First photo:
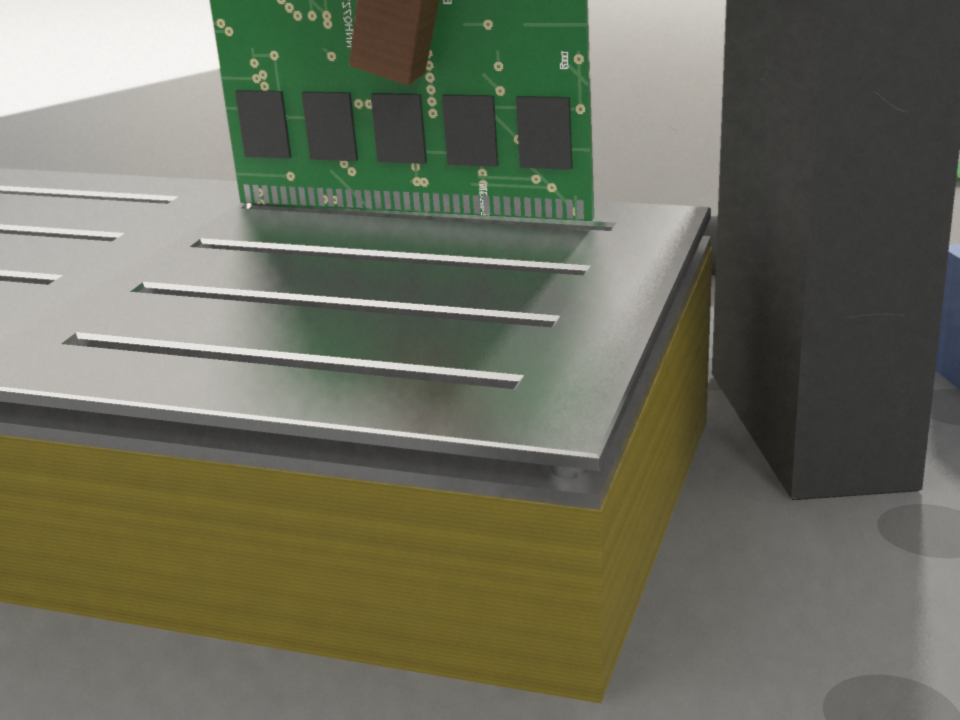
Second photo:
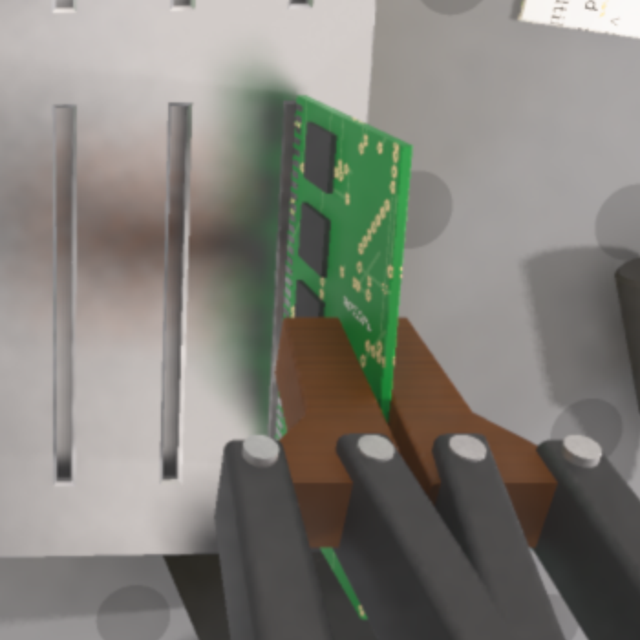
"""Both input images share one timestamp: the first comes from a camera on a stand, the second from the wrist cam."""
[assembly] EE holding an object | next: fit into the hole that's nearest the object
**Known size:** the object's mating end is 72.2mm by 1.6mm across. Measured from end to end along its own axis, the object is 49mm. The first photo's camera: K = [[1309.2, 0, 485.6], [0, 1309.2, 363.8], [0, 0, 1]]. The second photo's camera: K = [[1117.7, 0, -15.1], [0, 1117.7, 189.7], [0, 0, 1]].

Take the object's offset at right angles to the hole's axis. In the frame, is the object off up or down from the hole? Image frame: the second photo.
up
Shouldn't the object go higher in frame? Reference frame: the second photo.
No
